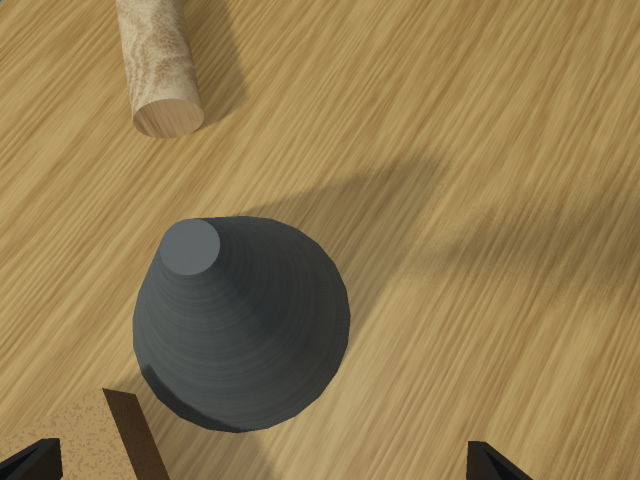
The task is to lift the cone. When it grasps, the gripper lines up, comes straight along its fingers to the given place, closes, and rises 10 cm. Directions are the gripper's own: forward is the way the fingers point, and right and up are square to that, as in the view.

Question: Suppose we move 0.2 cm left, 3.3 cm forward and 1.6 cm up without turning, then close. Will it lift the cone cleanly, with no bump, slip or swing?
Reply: No.

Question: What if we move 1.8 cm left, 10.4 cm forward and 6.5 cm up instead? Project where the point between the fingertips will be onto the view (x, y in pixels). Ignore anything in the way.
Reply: [242, 103]

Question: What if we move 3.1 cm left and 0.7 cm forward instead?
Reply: [100, 434]

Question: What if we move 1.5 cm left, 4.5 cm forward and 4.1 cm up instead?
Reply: [217, 190]
